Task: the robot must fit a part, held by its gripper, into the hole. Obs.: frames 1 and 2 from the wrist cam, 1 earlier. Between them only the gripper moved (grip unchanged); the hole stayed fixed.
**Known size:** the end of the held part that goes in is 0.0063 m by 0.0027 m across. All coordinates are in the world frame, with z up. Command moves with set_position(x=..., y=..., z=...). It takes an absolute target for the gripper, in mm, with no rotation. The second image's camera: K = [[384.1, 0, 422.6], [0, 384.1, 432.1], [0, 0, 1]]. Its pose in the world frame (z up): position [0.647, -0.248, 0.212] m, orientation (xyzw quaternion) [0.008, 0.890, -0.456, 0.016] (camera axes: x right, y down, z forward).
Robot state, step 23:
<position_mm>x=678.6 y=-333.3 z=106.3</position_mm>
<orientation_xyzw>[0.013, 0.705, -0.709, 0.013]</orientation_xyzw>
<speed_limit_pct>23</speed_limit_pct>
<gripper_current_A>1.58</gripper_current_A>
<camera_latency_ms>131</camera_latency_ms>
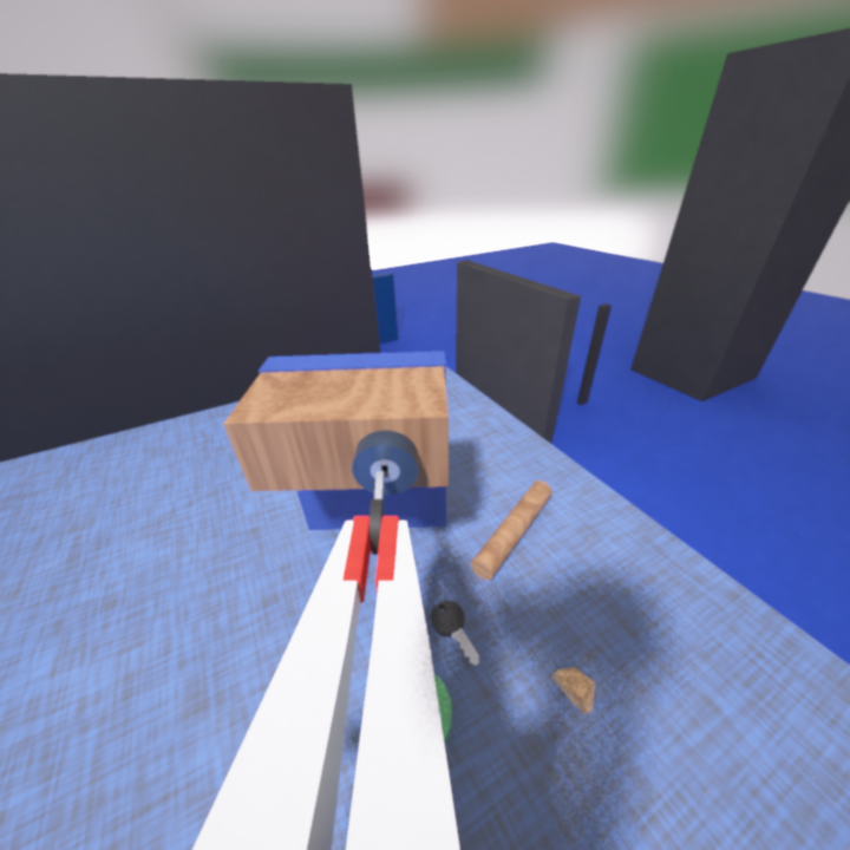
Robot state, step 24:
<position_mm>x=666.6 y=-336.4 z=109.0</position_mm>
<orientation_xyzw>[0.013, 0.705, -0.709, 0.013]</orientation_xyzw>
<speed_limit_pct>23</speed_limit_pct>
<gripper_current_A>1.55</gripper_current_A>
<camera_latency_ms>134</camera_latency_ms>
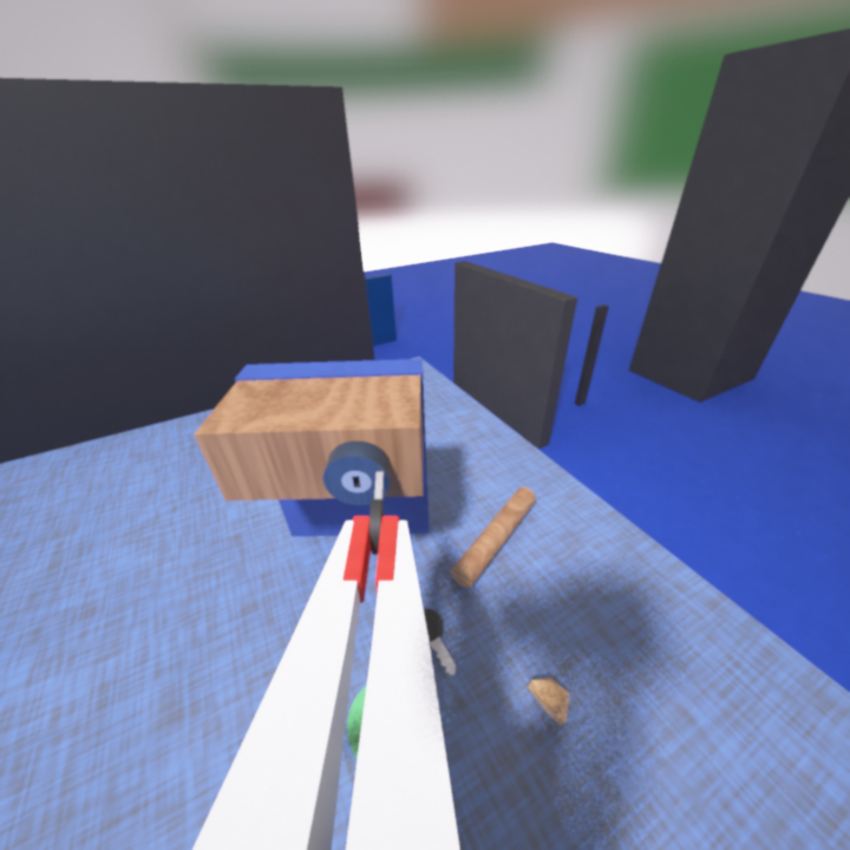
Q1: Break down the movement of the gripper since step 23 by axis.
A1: x=-12.0 y=-3.1 z=2.7
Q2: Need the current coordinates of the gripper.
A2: x=666.6 y=-336.4 z=109.0
